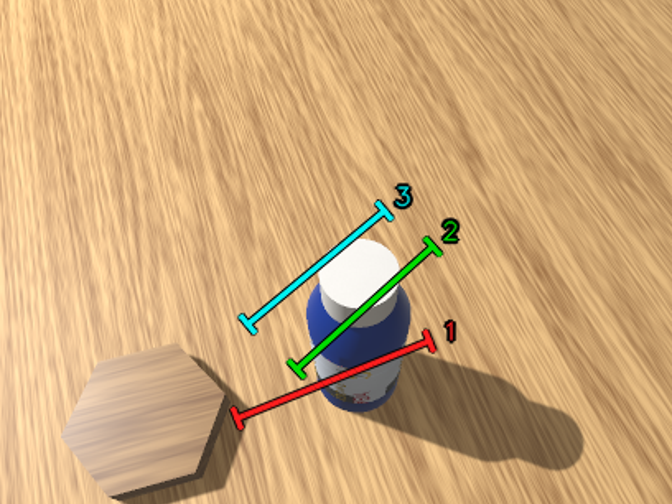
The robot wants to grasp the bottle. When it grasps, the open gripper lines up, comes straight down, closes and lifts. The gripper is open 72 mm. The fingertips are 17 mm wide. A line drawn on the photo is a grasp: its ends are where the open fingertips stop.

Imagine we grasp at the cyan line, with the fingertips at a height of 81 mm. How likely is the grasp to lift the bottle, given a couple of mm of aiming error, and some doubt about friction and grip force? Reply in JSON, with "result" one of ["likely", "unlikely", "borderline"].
{"result": "unlikely"}
